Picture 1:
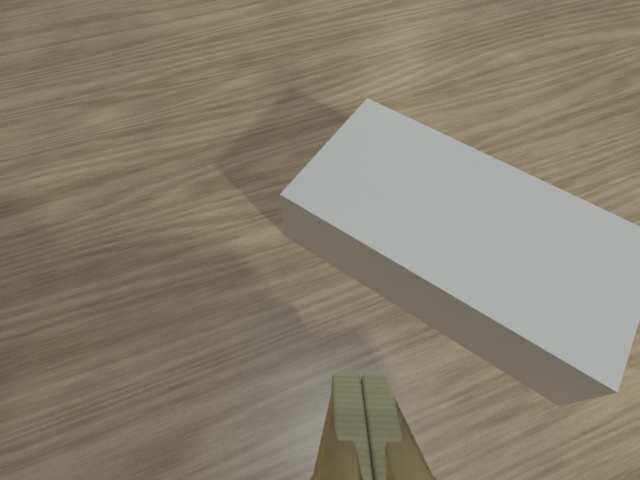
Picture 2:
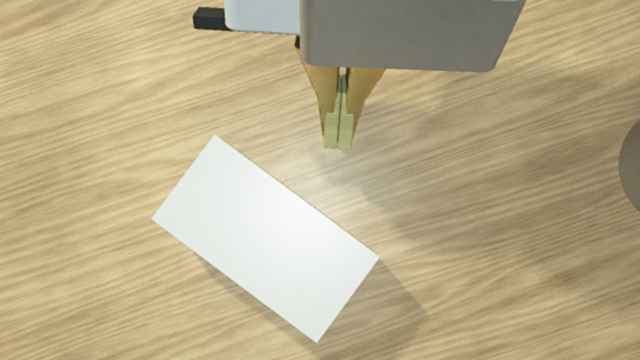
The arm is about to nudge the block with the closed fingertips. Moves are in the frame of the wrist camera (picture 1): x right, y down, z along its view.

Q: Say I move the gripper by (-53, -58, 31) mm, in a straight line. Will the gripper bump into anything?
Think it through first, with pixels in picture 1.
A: Path of the gripper's tip: (358, 405) to (181, 180)
Height above the table: 14 mm to 15 mm
Nothing is in the way.
Answer: No.

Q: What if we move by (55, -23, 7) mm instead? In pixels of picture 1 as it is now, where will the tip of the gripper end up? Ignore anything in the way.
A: (569, 304)

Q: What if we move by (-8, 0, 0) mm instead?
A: (323, 405)
